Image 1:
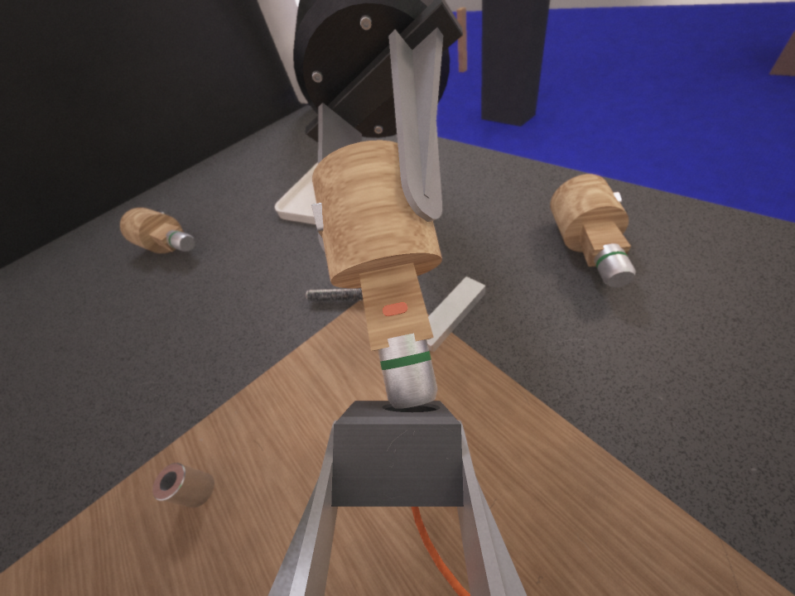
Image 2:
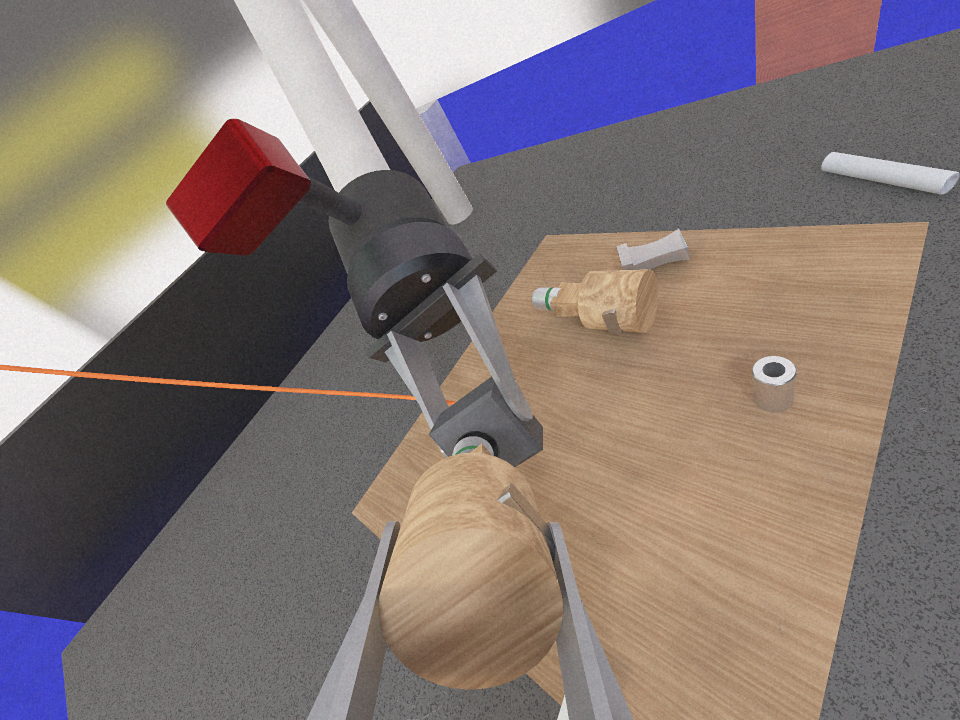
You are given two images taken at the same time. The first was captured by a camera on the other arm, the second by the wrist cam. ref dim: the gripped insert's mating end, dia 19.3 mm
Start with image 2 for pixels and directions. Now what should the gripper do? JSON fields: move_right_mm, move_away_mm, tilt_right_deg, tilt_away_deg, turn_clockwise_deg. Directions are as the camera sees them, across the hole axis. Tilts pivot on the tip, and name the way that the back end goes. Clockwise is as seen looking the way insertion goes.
{"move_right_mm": 1.8, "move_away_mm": -0.4, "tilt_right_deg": -7, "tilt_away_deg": 10, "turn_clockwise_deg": 0}
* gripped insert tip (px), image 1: [414, 402]
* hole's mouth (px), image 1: [410, 407]
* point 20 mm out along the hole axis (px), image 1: [410, 353]
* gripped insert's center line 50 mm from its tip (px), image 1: [387, 275]
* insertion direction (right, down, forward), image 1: [0.00, 0.99, -0.16]
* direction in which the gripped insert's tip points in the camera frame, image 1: [0.21, 0.97, -0.16]
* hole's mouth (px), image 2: [477, 451]
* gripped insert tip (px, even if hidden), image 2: [473, 452]
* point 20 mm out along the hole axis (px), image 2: [470, 475]
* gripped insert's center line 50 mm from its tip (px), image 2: [472, 511]
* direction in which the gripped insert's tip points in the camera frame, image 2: [-0.01, -0.18, 0.98]
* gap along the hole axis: 1.8 mm
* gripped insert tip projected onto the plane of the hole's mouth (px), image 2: [473, 450]
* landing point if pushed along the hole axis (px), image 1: [414, 407]

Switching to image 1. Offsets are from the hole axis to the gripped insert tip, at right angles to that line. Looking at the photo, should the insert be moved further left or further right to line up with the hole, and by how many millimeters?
Further left, 1.4 mm

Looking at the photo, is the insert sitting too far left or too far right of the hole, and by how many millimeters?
Too far right, 1.4 mm
